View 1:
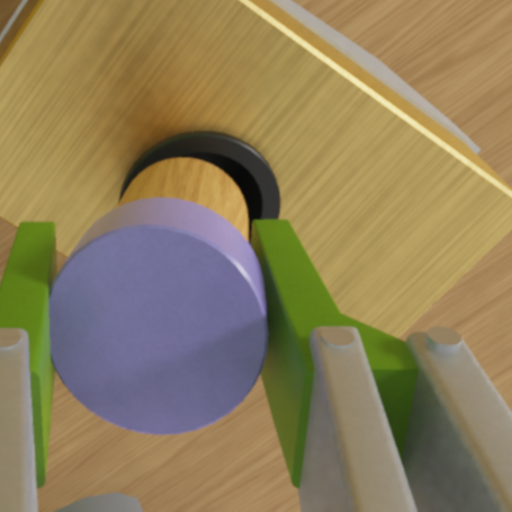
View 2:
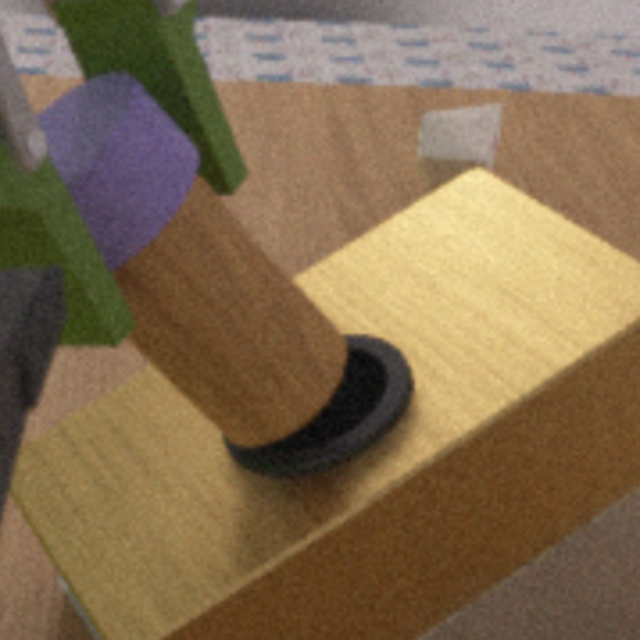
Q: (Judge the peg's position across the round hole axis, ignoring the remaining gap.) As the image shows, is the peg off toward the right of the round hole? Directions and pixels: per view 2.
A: No

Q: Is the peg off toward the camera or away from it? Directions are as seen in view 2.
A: toward

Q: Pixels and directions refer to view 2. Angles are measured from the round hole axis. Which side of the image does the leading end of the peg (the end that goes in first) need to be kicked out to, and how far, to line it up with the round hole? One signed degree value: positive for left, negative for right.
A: 16°

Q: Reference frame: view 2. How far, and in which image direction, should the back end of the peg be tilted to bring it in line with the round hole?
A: 16° to the right
